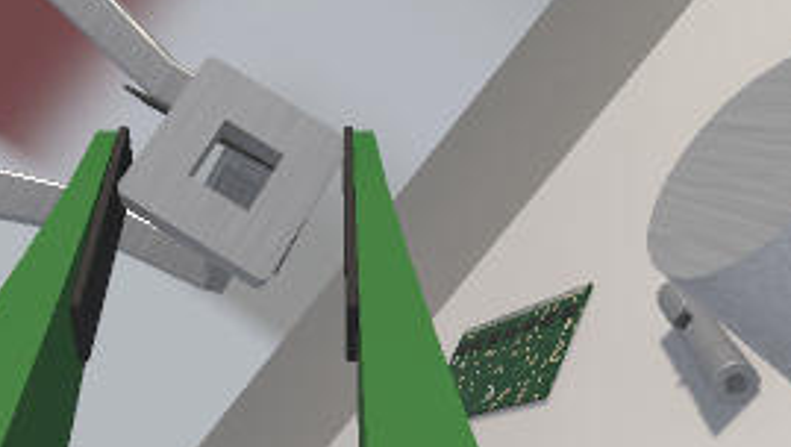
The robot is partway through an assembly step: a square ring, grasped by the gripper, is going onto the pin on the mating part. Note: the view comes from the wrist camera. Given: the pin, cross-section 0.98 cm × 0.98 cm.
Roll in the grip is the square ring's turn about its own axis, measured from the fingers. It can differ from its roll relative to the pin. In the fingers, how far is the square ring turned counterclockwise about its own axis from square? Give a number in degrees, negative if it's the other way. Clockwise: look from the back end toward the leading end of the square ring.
-30
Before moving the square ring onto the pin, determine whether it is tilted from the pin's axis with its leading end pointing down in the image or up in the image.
Down
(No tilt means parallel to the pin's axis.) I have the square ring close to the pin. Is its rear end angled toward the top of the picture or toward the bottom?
Top
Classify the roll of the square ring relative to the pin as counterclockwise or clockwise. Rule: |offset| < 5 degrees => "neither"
neither
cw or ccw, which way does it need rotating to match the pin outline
ccw
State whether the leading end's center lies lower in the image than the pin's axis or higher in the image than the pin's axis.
Higher
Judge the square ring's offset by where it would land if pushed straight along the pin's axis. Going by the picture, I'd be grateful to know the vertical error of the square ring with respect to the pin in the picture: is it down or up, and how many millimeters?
Up, 4 mm
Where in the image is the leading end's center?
(232, 179)
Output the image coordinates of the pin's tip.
(235, 204)
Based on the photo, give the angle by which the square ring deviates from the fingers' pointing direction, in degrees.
54 degrees
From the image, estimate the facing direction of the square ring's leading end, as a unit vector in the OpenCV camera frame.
[-0.16, 0.32, 0.94]
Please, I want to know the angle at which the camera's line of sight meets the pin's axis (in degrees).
6 degrees
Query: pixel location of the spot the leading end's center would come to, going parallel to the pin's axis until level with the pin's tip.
(235, 181)
